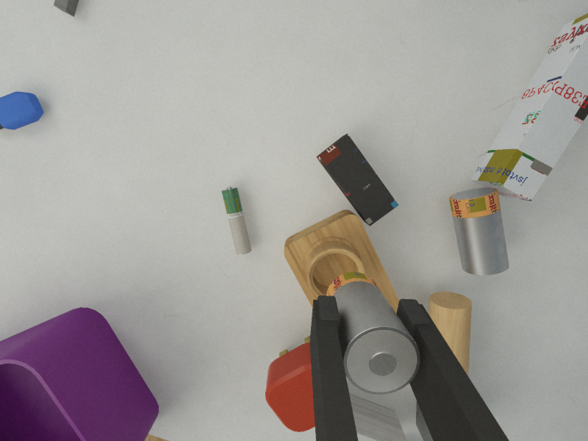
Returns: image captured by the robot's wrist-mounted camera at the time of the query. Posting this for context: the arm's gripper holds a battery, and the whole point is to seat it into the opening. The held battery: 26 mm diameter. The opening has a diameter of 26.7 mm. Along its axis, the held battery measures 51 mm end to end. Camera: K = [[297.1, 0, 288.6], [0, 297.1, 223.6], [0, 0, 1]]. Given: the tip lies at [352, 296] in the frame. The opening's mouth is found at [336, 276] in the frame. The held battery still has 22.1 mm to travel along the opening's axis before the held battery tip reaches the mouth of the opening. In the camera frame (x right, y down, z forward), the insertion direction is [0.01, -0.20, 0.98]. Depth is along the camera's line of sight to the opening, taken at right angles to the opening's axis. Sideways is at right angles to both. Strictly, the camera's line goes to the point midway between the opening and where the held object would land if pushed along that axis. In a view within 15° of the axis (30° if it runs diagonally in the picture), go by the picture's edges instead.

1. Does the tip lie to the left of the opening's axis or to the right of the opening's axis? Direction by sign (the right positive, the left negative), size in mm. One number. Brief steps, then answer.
Tip at [352, 296], opening at [336, 276]
Gap along the axis ≈ 22.1 mm
Pushed straight in, it lands at [344, 279]
Its miss has a component of 6.9 px to the right
Scale that way ≈ 1.76 px/mm
Offset = 6.9 / 1.76 = 3.9 mm
=> 3.9
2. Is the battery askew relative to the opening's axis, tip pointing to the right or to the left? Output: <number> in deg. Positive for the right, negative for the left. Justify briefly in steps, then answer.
Tip at [352, 296]
50 mm back along its center line: [381, 362]
If it were straight, that would be at [382, 362]
The difference has a component of 0.1 px to the left
At about 3.01 px/mm, that's 0.1 / 3.01 = 0.0 mm
Its tail end leans asin(0.0 / 50) = 0° that way
=> 0
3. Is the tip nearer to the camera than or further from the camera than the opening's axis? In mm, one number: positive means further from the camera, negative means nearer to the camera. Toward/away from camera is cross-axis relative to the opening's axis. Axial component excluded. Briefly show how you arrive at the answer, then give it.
Tip at [352, 296], opening at [336, 276]
Gap along the axis ≈ 22.1 mm
Pushed straight in, it lands at [344, 279]
Its miss has a component of 5.4 px further from the camera
Scale that way ≈ 1.64 px/mm
Offset = 5.4 / 1.64 = 3.3 mm
=> 3.3
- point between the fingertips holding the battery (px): [363, 321]
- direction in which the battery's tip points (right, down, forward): [0.01, -0.20, 0.98]
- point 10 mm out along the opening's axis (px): [338, 283]
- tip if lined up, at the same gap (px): [342, 293]
